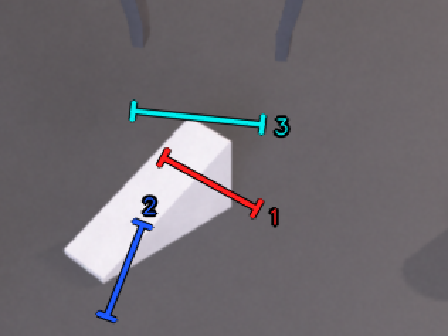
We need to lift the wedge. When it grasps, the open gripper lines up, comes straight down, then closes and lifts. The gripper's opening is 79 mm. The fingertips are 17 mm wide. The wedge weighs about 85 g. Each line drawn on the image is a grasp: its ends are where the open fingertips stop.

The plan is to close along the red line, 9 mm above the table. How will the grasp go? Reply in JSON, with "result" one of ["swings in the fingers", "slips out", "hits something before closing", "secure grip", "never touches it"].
{"result": "secure grip"}
